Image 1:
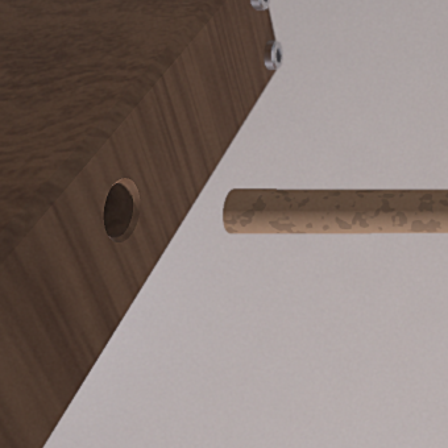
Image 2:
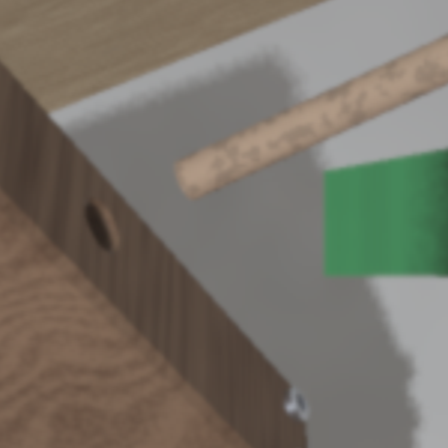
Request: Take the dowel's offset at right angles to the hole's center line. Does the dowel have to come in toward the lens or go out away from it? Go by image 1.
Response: out
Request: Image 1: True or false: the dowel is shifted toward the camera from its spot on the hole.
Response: True
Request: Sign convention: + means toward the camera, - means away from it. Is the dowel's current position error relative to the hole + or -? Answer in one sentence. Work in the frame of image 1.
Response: The error is +.
